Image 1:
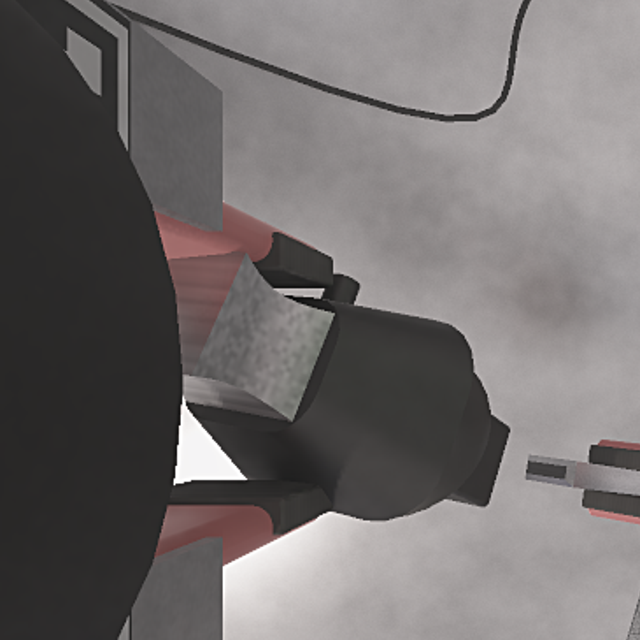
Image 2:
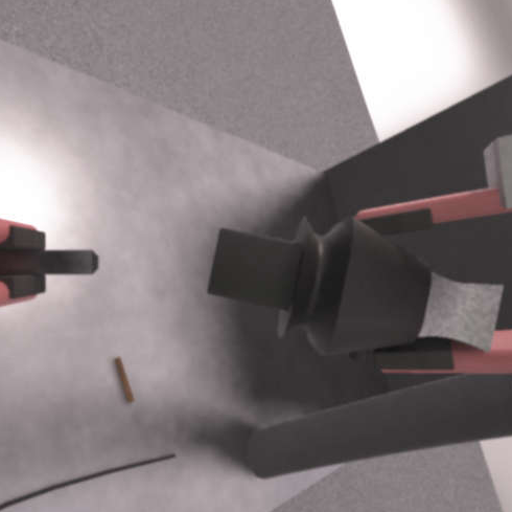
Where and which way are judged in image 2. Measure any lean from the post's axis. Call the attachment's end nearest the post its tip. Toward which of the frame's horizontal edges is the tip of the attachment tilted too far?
Toward the top edge
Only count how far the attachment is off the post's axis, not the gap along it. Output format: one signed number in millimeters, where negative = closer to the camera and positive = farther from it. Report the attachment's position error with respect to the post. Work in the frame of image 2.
-1.7
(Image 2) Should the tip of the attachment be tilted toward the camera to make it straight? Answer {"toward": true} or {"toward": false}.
{"toward": true}
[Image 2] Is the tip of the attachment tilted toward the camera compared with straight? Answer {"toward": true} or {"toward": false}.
{"toward": false}
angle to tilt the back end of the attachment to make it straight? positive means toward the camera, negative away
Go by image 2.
-19°
